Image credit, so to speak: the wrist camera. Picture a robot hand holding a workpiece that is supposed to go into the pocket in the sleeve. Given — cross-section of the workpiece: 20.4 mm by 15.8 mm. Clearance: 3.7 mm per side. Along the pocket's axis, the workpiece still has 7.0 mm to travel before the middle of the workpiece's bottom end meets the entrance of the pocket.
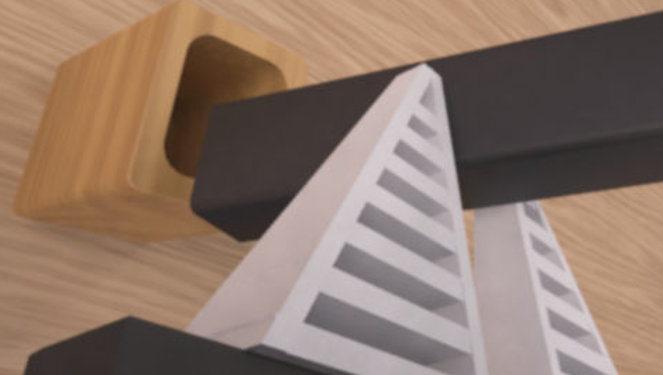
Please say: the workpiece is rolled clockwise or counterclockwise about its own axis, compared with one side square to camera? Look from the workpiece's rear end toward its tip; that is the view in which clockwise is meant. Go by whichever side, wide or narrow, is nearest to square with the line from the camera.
Clockwise
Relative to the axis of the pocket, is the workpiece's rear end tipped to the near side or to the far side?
Far side
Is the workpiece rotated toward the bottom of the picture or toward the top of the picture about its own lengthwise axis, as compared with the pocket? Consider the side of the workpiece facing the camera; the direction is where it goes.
Up
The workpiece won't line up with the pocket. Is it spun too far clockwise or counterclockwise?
It's spun 8° too far clockwise.
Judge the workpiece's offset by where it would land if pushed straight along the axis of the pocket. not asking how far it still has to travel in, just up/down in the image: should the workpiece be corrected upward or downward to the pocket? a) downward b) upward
b
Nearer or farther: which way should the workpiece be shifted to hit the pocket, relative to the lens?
Farther
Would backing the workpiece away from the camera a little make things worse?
No
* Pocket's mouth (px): [231, 114]
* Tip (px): [228, 173]
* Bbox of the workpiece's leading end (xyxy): [186, 101, 262, 246]
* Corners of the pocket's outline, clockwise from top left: [192, 25], [291, 71], [267, 200], [156, 167]
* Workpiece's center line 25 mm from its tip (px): [358, 150]
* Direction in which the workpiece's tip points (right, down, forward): [-0.94, 0.18, 0.28]
